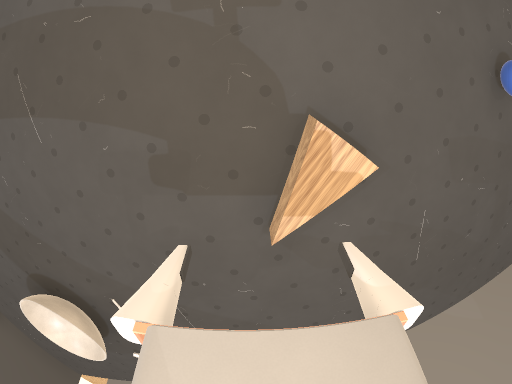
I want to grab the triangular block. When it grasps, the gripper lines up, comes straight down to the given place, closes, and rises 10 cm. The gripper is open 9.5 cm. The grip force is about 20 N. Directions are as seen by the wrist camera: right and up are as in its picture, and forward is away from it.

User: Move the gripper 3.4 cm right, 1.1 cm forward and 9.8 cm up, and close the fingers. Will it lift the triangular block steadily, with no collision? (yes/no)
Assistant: no

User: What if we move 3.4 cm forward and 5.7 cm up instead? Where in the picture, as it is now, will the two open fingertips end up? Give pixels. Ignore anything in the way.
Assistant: (202, 164) and (325, 164)

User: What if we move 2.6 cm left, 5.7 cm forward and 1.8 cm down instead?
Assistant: (180, 252) and (287, 253)

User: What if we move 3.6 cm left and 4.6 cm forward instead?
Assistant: (164, 234) and (278, 235)

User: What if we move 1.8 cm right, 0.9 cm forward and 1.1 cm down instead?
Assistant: (221, 262) and (356, 256)
